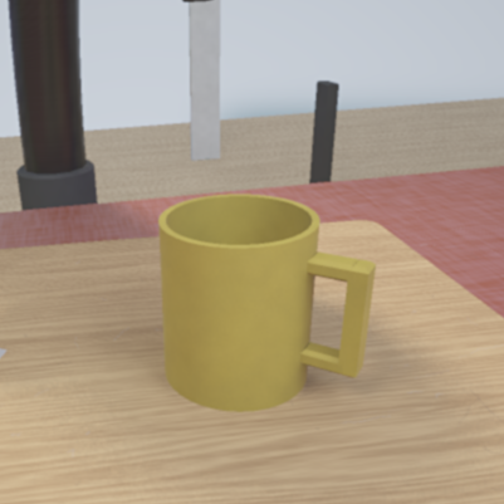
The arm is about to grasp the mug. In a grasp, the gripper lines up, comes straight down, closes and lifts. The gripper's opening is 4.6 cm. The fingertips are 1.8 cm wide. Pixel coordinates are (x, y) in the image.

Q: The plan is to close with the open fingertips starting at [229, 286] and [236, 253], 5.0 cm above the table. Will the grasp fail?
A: No
